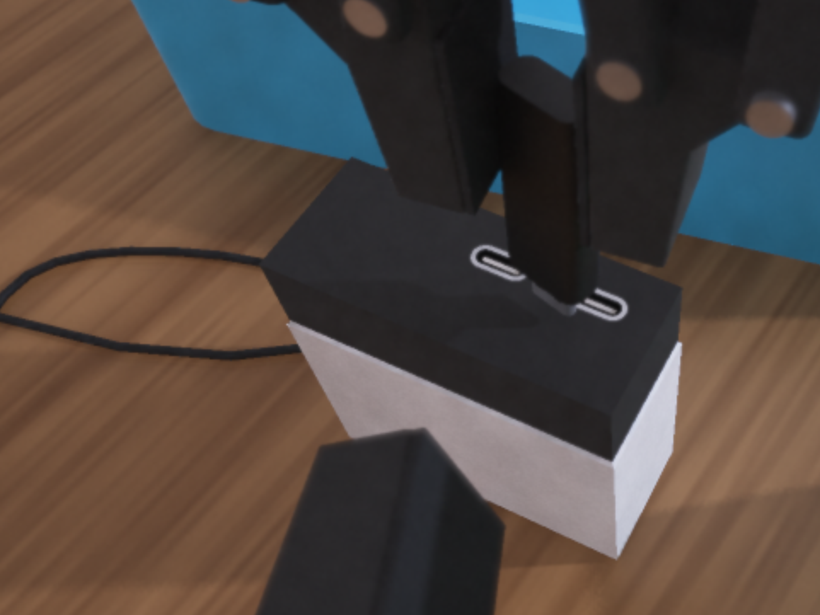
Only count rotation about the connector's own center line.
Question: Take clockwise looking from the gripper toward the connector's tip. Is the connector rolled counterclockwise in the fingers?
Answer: no
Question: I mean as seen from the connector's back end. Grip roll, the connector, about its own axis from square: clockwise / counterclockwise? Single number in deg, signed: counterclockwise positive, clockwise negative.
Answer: -22
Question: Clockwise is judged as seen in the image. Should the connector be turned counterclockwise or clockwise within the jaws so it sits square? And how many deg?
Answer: counterclockwise, 22 deg
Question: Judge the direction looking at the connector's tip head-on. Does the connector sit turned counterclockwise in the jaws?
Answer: yes
